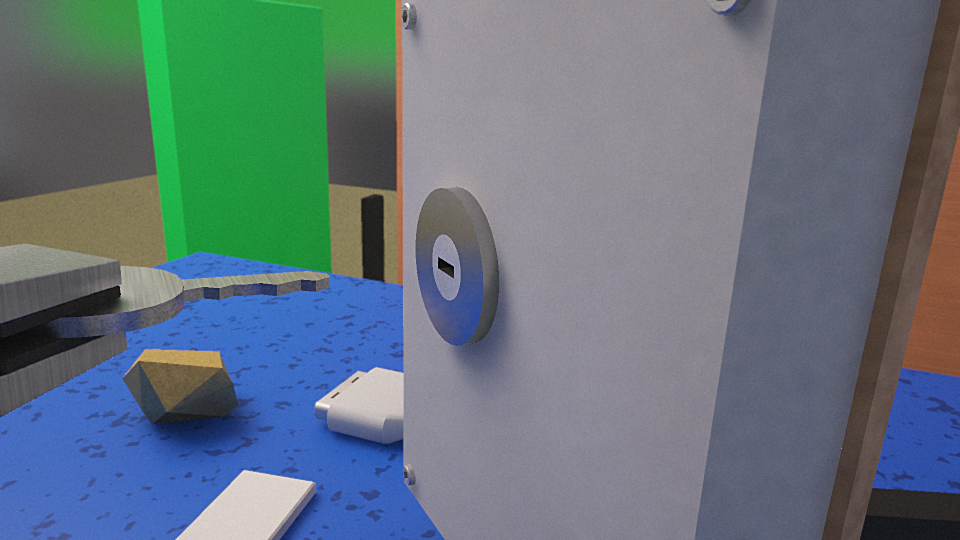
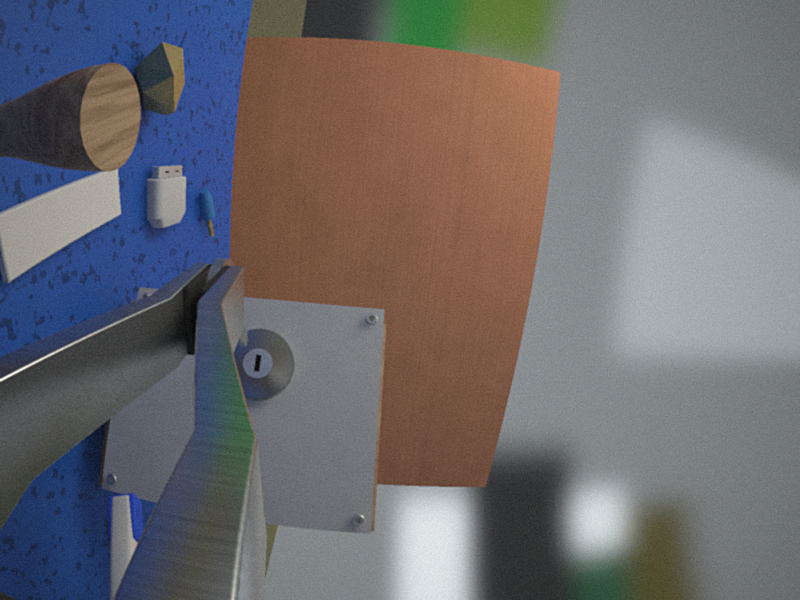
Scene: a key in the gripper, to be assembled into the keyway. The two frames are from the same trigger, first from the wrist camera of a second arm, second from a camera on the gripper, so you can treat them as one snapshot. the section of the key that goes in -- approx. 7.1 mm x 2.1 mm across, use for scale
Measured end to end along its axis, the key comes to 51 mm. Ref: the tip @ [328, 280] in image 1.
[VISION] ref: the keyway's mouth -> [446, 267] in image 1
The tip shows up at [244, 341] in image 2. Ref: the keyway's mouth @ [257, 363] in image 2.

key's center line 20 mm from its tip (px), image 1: [213, 289]
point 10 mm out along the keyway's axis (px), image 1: [398, 273]
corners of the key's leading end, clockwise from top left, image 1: [326, 273], [329, 276], [329, 287], [326, 284]
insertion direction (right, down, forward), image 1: [0.88, -0.12, 0.45]
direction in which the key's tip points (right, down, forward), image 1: [0.88, -0.07, 0.46]
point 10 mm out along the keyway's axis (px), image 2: [252, 356]
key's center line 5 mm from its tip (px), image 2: [242, 337]
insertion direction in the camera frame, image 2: [-0.11, 0.39, 0.91]
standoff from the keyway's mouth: 23 mm
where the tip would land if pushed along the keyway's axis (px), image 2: [257, 357]
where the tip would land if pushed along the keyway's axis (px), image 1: [441, 267]
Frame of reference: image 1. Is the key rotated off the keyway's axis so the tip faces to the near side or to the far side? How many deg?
1 deg to the far side
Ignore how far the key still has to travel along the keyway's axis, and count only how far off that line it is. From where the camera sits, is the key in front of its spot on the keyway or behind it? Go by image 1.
behind
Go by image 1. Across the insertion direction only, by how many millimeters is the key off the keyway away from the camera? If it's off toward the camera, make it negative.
+2 mm
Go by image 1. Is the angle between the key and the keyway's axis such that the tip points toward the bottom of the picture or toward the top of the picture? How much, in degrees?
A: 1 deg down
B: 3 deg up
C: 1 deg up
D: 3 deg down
D
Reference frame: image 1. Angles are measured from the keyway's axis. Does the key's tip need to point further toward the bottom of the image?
No
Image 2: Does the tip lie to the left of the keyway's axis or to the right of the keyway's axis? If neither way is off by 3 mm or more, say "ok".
ok
